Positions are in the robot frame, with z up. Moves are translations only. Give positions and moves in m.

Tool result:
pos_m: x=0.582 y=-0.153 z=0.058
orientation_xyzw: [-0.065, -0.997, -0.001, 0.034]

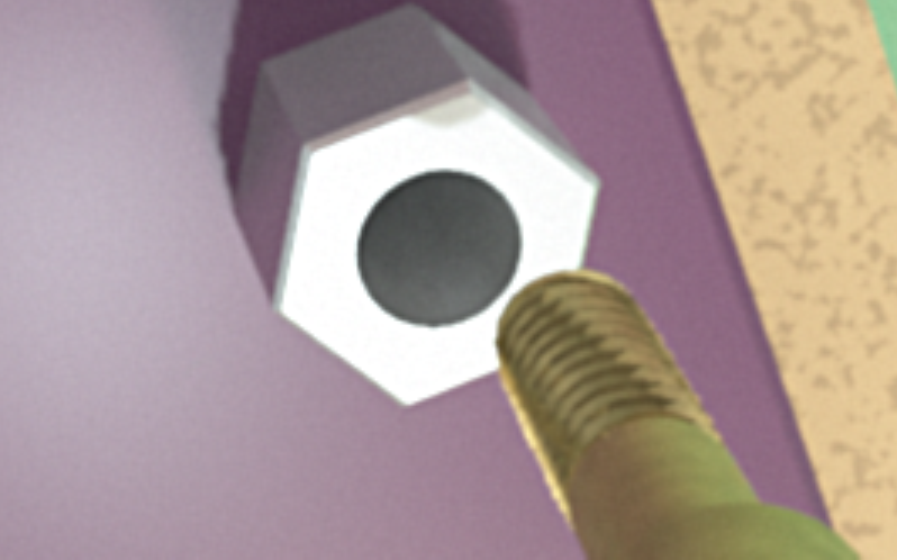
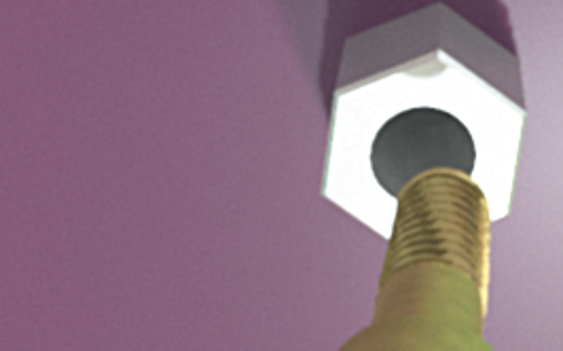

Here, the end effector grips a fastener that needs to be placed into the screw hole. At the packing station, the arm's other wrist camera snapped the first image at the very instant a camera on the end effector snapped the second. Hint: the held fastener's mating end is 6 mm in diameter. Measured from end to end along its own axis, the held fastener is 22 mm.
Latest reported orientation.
[-0.065, -0.997, -0.001, 0.034]

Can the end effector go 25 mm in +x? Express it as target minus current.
x=0.025 y=0.000 z=0.000

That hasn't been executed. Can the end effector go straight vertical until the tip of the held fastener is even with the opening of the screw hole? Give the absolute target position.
x=0.582 y=-0.153 z=0.047
